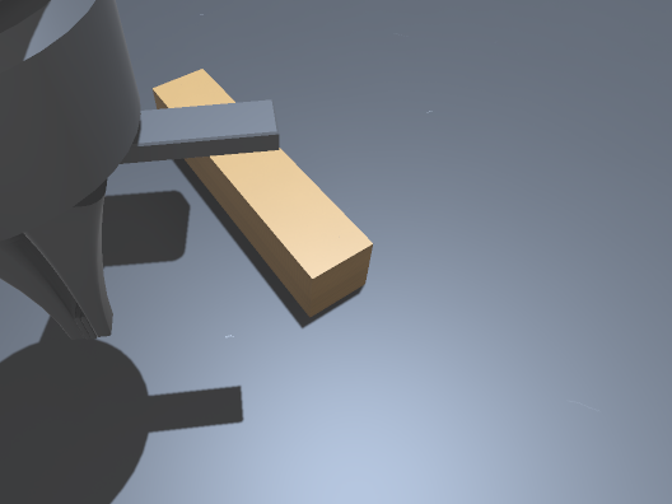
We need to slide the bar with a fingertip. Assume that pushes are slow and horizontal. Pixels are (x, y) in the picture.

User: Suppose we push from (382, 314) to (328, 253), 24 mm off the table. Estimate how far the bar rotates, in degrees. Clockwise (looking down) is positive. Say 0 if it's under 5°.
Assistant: 0
